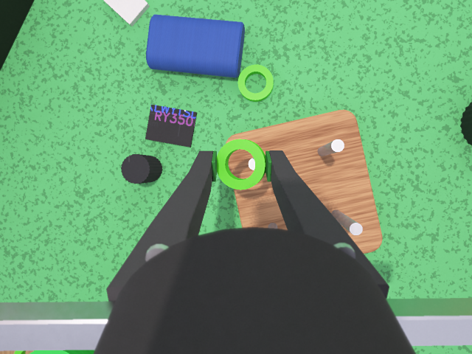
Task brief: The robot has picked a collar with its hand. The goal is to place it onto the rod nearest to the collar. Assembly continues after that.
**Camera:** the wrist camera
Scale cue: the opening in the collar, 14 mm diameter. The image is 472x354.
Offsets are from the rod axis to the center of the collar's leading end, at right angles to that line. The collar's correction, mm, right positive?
5 mm
